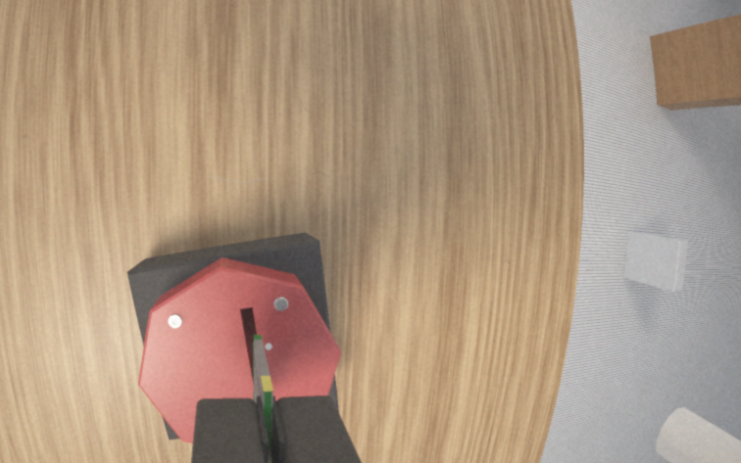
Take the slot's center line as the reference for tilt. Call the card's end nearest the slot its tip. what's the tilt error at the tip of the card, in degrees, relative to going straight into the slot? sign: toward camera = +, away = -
+3°

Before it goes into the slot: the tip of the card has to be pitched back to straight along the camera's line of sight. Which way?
Away from the lens

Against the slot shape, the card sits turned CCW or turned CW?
CW

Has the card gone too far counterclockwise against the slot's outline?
No

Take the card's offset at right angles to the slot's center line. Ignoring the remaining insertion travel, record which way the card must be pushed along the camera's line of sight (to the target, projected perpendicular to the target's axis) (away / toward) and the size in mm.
Toward, 4.8 mm

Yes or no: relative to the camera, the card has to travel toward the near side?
Yes
